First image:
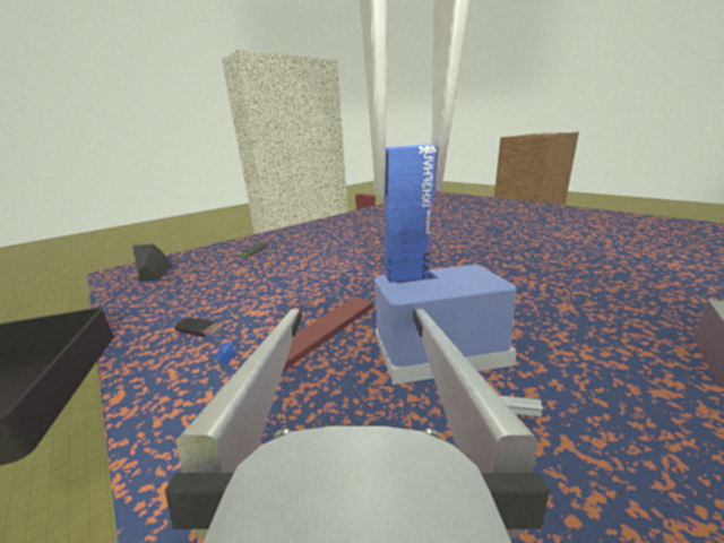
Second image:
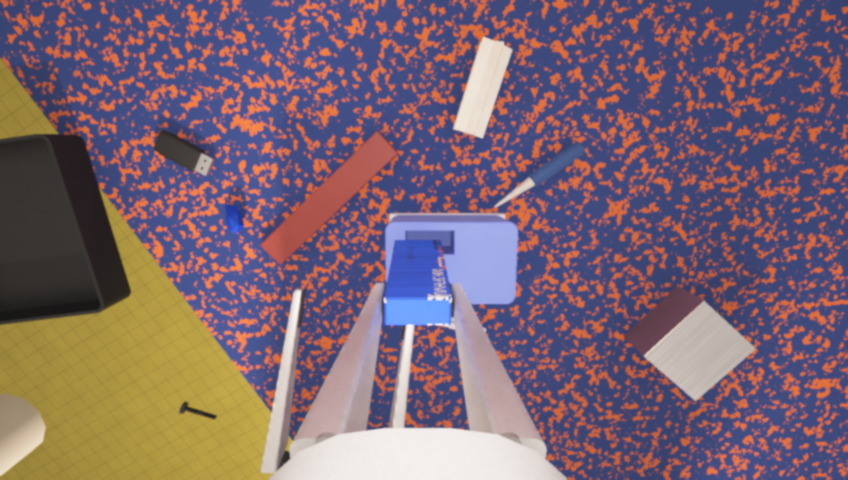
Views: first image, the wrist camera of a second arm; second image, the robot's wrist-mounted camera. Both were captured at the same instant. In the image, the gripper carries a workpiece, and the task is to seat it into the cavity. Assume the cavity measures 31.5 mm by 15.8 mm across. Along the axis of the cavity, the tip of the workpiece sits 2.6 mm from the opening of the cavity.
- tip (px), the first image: [406, 277]
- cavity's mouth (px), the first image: [414, 277]
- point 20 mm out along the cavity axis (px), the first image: [414, 251]
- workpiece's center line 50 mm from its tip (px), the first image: [407, 208]
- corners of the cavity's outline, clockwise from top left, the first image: [391, 276], [431, 271], [439, 278], [396, 283]
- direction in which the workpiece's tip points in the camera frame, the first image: [0.04, 0.90, 0.44]
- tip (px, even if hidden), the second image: [417, 249]
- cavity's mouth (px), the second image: [429, 242]
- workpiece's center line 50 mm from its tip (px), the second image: [417, 278]
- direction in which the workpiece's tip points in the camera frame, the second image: [0.00, -0.28, 0.96]
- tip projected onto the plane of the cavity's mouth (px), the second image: [417, 249]
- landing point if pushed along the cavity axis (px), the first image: [406, 280]
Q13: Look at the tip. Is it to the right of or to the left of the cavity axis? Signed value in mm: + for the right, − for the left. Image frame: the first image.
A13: -6.1
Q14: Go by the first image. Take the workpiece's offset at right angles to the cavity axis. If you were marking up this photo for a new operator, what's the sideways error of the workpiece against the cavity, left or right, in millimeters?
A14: Left, 6.1 mm
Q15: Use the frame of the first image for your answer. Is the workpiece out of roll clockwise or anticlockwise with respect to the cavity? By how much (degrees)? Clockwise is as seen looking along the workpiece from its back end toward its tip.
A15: 0°
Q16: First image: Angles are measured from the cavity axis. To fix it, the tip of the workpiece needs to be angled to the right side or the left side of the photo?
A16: It needs to be angled to the right side.
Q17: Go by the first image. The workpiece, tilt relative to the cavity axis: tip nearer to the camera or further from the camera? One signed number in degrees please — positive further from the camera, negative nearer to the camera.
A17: 7
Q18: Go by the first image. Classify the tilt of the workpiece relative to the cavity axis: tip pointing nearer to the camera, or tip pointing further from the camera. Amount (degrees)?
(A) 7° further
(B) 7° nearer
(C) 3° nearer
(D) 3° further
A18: A
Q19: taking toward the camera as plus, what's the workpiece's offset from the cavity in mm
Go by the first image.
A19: +6.4 mm
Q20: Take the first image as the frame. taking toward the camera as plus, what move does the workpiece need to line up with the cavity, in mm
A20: -6.4 mm
